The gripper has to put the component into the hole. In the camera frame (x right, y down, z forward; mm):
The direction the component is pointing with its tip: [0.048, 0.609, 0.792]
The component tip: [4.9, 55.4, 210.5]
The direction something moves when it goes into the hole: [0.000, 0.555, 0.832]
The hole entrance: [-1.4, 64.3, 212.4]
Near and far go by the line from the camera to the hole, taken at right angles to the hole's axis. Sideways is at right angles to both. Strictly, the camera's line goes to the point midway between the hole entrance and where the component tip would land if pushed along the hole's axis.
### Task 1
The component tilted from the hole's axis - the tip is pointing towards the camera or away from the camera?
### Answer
Towards
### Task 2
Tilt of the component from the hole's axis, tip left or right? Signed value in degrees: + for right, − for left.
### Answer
+3
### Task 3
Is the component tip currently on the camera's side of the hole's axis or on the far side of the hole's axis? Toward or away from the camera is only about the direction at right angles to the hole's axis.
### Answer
Far side
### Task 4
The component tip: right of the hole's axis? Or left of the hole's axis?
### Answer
Right
